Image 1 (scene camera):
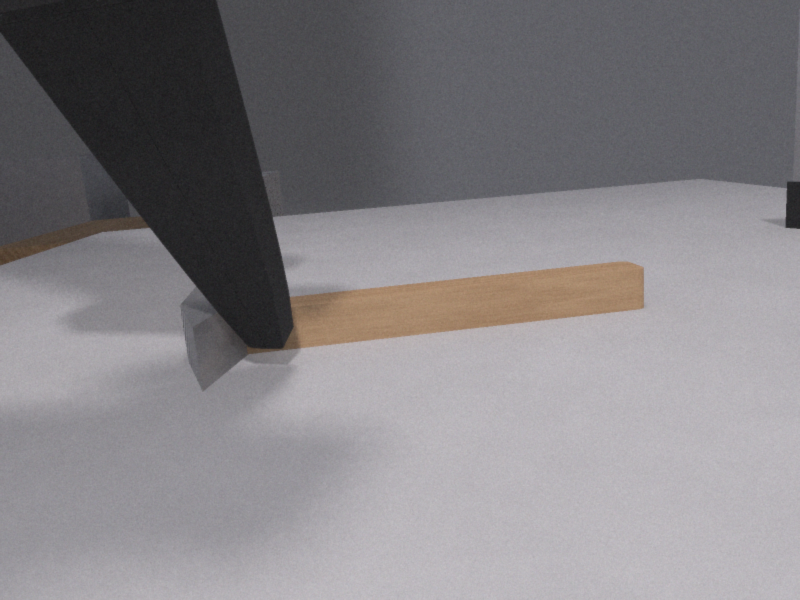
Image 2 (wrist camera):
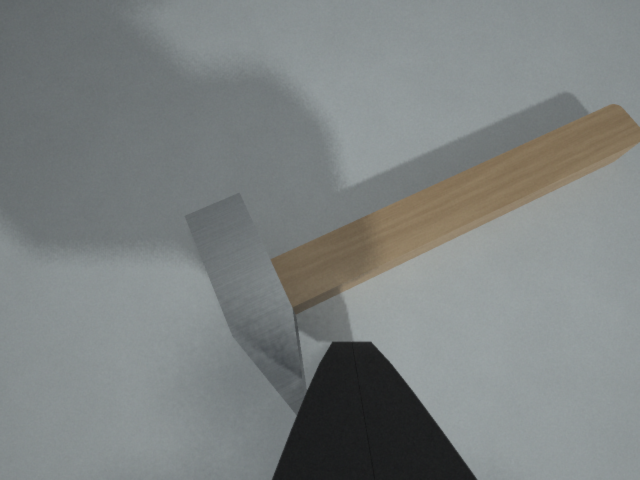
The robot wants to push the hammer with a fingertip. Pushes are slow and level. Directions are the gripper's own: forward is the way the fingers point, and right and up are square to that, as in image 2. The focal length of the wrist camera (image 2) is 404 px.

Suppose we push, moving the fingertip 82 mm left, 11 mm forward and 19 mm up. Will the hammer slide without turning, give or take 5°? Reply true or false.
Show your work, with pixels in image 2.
The push goes from (351, 352) to (140, 294).
In image 2, it goes mostly left.
The center of mass is at (277, 281).
The push's line passes below the center of mass.
Pushing left, below the center of mass, turns it clockwise.
Answer: false
